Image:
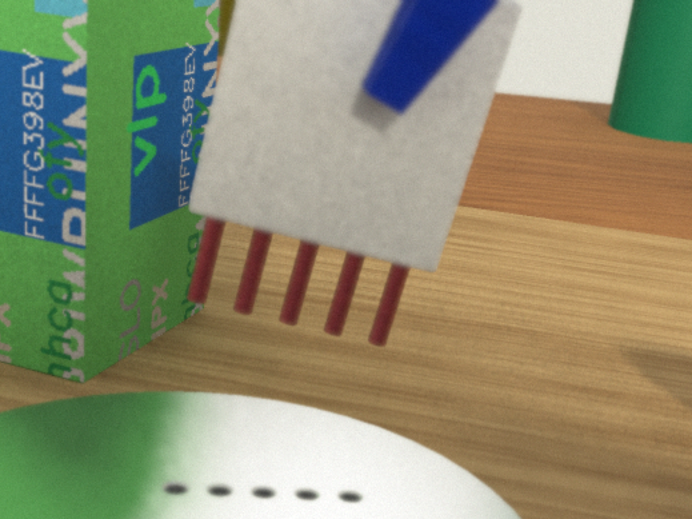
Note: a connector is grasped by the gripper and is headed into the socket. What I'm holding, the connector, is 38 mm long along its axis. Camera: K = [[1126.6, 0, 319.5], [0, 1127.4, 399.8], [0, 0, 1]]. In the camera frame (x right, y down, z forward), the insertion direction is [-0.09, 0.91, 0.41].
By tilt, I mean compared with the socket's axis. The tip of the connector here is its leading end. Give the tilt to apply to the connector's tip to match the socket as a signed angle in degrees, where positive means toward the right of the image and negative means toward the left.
+10°
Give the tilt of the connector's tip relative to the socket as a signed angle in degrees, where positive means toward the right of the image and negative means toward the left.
-10°
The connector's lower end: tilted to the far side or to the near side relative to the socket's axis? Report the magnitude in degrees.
Near side, 1°
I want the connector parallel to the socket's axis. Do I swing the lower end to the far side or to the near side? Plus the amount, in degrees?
Far side, 1°
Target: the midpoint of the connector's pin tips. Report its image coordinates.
x=287, y=321
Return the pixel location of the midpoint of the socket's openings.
x=263, y=492
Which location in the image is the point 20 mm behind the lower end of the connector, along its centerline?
x=338, y=143
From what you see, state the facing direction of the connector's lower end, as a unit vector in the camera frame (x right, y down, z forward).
[-0.27, 0.88, 0.38]
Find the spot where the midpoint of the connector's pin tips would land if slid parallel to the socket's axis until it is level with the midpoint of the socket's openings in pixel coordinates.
x=272, y=492
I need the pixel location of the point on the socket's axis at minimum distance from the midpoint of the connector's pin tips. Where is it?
x=278, y=321
